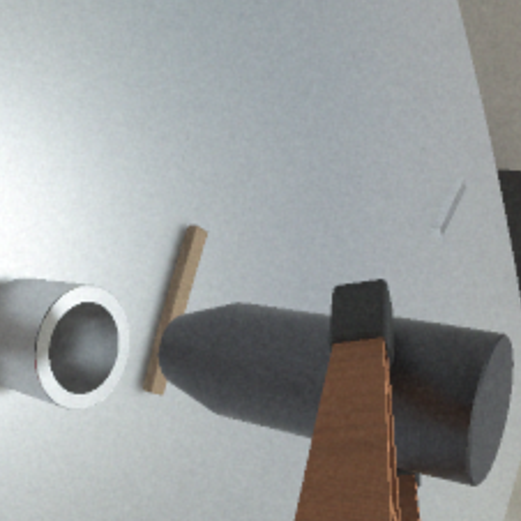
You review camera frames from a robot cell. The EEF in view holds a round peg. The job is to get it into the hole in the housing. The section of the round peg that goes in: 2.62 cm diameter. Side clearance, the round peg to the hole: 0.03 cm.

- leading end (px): (183, 349)
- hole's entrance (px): (85, 348)
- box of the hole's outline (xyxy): [48, 301, 119, 394]
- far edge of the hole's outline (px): (117, 354)
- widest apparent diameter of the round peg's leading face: 72 px
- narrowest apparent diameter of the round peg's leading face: 46 px
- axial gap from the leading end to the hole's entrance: 0.0403 m
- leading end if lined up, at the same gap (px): (187, 371)
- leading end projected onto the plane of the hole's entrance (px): (80, 329)
